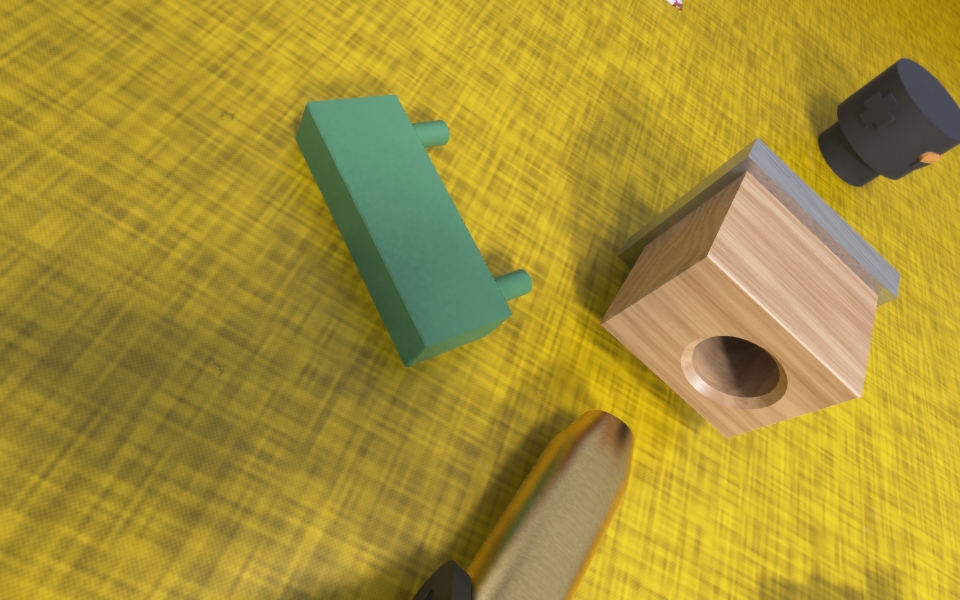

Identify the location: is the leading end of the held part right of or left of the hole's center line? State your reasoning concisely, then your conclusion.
Leading end at [606, 431], hole at [731, 373]
Gap along the axis ≈ 23.5 mm
Pushed straight in, it lands at [642, 360]
Its miss has a component of 87.1 px left
Scale that way ≈ 4.47 px/mm
Offset = 87.1 / 4.47 = 19.5 mm
Answer: left
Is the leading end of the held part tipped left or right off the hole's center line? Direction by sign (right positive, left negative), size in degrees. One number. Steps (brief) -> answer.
Leading end at [606, 431]
30 mm back along its center line: [543, 541]
If it were straight, that would be at [548, 548]
The difference has a component of 6.9 px left
At about 5.36 px/mm, that's 6.9 / 5.36 = 1.3 mm
Its back end leans asin(1.3 / 30) = 2° that way, so its leading end points right
Answer: 2
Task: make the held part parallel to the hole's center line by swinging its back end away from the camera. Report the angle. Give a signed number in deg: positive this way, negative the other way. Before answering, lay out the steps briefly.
Leading end at [606, 431]
30 mm back along its center line: [543, 541]
If it were straight, that would be at [548, 548]
The difference has a component of 3.5 px towards the camera
At about 2.12 px/mm, that's 3.5 / 2.12 = 1.7 mm
Its back end leans asin(1.7 / 30) = 3° that way, so its leading end points away from the camera
Answer: 3
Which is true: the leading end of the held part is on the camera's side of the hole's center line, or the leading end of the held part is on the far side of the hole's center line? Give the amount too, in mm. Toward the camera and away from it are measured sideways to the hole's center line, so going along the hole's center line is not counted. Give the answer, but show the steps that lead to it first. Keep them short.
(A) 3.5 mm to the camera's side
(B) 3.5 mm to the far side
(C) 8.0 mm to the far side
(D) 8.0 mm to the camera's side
Leading end at [606, 431], hole at [731, 373]
Gap along the axis ≈ 23.5 mm
Pushed straight in, it lands at [642, 360]
Its miss has a component of 22.5 px away from the camera
Scale that way ≈ 2.81 px/mm
Offset = 22.5 / 2.81 = 8.0 mm
Answer: C
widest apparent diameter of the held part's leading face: 60 px
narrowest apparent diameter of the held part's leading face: 34 px
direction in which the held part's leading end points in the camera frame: [0.53, -0.57, 0.63]
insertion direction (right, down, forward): [0.50, -0.62, 0.61]
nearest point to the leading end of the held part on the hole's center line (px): [703, 453]
